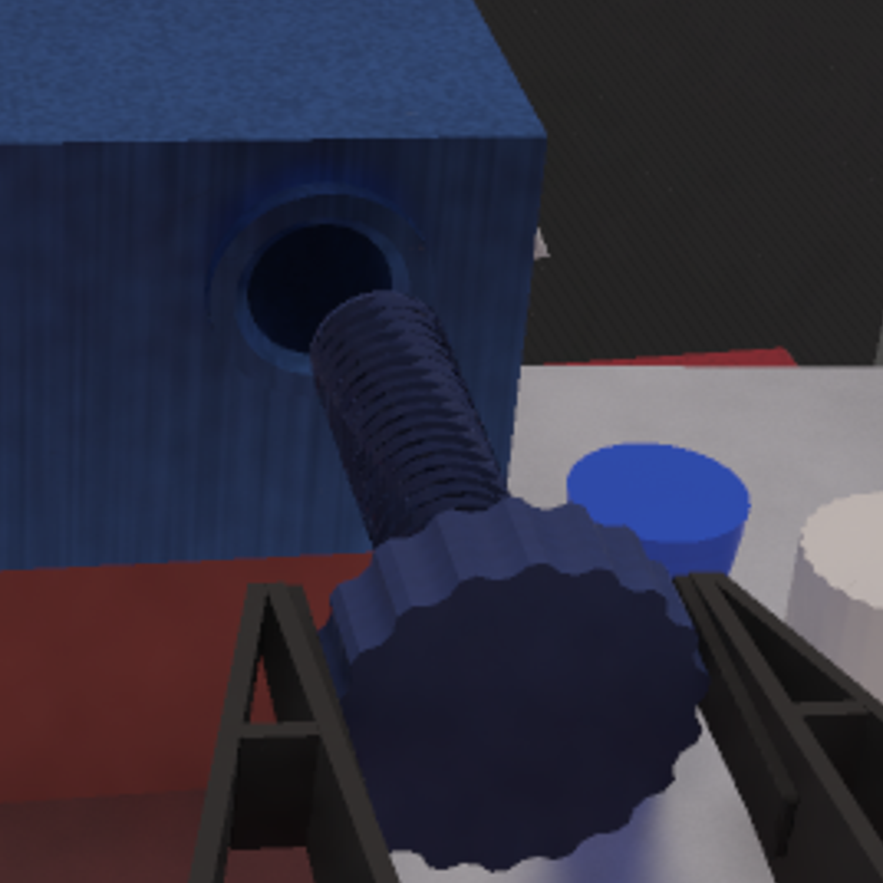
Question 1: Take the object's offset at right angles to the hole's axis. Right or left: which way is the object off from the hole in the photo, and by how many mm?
Right, 4 mm

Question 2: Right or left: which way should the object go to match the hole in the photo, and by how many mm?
Left, 4 mm

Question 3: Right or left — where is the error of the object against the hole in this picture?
Right

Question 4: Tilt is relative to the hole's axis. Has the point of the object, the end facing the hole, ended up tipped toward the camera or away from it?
Toward the camera

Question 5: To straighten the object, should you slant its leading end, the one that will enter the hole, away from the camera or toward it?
away

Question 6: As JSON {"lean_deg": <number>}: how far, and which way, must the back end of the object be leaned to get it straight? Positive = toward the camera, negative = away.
{"lean_deg": 3}

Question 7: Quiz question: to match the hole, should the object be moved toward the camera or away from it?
Toward it
